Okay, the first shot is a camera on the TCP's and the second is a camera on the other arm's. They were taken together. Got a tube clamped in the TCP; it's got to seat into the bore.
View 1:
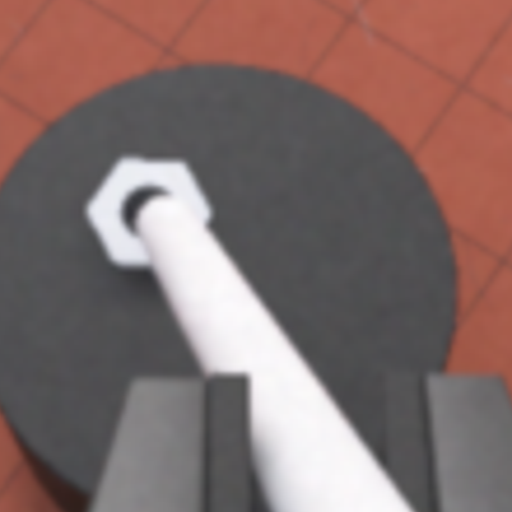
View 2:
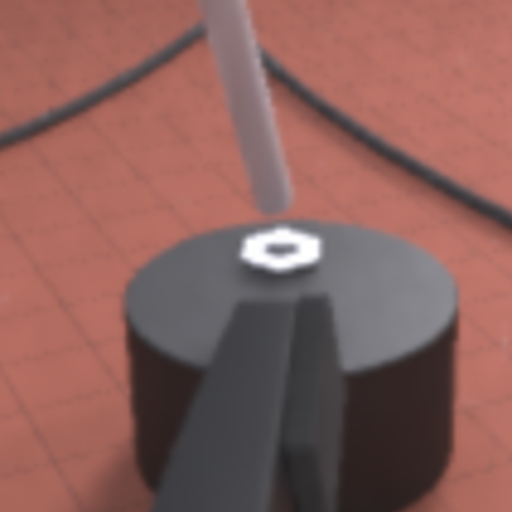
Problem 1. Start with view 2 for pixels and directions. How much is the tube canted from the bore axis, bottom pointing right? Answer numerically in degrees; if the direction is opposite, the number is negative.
8
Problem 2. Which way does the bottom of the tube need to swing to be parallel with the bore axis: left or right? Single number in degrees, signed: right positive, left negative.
-8
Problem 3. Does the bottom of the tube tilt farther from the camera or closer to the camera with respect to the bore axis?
Farther
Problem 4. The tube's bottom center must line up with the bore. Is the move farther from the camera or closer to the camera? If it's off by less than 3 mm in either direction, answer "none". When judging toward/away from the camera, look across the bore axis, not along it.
Farther
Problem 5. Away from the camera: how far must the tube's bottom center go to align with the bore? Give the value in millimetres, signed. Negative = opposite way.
7
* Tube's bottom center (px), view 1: [166, 226]
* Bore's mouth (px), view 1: [149, 211]
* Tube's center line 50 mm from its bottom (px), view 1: [220, 316]
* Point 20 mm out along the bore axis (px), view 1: [138, 143]
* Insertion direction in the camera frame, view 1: [0.04, 0.28, 0.96]
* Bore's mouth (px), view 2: [281, 249]
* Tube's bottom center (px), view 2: [273, 200]
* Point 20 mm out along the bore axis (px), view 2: [279, 141]
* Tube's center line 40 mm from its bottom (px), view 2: [231, 36]
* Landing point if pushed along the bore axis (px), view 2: [275, 267]
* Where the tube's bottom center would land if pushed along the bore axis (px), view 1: [172, 265]
